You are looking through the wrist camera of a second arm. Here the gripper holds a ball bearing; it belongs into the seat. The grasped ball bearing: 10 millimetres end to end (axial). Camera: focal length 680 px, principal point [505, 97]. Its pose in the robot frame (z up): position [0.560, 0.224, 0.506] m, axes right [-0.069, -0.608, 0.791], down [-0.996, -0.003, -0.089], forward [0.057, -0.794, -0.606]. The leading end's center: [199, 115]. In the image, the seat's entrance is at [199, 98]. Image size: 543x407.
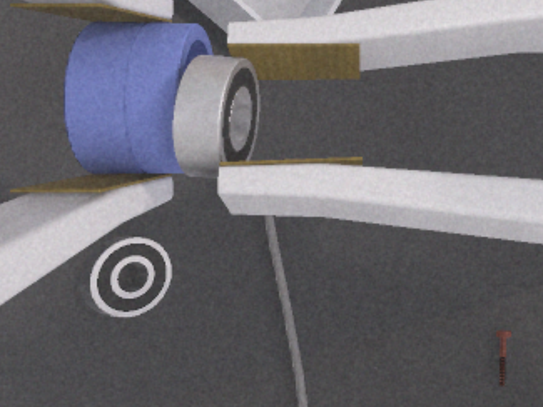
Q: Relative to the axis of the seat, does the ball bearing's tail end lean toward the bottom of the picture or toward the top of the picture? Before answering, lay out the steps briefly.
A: Leading end at [199, 115]
10 mm back along its center line: [241, 118]
If it were straight, that would be at [243, 115]
The difference has a component of 3.0 px toward the bottom of the picture
At about 4.14 px/mm, that's 3.0 / 4.14 = 0.7 mm
Its tail end leans asin(0.7 / 10) = 4° that way, so its leading end points toward the top of the picture
So: Down
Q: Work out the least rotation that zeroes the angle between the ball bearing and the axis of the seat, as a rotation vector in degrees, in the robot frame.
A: [6, 3, 4]
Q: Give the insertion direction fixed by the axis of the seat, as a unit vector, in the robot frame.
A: [0.06, 0.74, -0.67]
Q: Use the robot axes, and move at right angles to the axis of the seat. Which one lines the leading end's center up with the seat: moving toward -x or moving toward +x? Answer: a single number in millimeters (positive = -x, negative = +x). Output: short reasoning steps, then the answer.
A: Move toward the bottom of the picture ≈ -4.3 mm, along [-1.00, 0.01, -0.08]
Move further from the camera ≈ 12.4 mm, along [0.05, -0.67, -0.74]
x: -4.3 × -1.0 + 12.4 × 0.05 = 4.9 mm
So: -4.9
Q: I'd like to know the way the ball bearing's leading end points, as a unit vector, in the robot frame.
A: [0.14, 0.65, -0.74]
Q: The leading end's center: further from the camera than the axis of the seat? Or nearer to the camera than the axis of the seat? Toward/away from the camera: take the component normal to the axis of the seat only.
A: Nearer
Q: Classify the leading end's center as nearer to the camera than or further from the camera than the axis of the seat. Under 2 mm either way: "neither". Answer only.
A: Nearer
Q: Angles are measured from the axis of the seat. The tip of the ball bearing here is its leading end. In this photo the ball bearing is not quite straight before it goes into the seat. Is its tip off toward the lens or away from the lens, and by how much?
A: Away from the lens, 7°
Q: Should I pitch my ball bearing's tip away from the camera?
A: No.
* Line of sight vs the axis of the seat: 76°
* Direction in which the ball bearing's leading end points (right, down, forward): [-0.99, -0.08, -0.06]
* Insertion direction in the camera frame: [-0.98, -0.01, -0.18]
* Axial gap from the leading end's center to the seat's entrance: 3.2 mm
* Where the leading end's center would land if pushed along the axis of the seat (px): [185, 115]
